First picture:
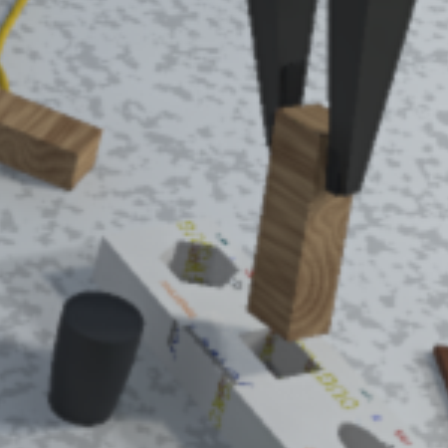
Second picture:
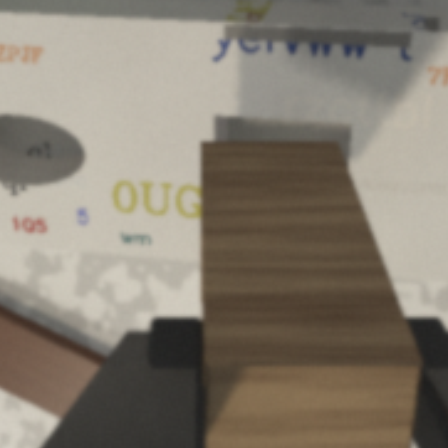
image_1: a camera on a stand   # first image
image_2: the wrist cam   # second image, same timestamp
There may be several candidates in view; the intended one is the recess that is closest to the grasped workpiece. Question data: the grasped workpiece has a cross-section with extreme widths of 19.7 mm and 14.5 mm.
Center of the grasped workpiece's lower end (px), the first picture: (287, 323)
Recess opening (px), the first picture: (279, 352)
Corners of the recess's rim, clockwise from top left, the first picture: (236, 334), (281, 325), (322, 370), (276, 379)
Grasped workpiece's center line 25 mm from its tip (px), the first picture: (300, 242)
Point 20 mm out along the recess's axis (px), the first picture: (297, 296)
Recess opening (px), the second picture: (280, 168)
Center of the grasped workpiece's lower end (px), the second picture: (267, 187)
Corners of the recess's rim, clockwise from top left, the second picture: (214, 115), (352, 123), (344, 220), (213, 210)
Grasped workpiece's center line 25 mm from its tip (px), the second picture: (280, 260)
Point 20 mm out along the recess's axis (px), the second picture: (263, 218)
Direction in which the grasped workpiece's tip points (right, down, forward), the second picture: [0.00, -0.46, 0.89]
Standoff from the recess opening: 11.3 mm
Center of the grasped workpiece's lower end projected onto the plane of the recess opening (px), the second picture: (276, 161)
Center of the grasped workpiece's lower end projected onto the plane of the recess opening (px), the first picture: (277, 354)
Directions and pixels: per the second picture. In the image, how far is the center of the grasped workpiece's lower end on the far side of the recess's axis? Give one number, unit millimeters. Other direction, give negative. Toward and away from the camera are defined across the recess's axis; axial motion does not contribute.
-0.9
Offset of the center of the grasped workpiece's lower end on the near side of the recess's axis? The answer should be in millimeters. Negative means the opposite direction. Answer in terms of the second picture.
0.9
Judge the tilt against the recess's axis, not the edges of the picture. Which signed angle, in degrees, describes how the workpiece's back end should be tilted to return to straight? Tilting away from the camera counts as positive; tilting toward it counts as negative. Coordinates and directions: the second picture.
+3°
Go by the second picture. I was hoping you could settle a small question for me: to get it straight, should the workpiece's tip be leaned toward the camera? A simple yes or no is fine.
Yes
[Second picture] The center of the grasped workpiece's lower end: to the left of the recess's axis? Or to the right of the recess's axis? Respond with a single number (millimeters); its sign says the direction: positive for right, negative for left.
-0.9
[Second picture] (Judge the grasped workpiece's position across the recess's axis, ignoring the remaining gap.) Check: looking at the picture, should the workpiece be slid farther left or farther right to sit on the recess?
Farther right
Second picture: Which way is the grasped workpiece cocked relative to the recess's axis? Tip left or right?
Left
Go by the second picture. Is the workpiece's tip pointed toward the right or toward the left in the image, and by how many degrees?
Toward the left, 11°
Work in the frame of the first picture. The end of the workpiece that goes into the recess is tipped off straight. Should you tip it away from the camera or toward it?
away
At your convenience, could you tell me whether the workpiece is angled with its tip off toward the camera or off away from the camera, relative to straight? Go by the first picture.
Toward
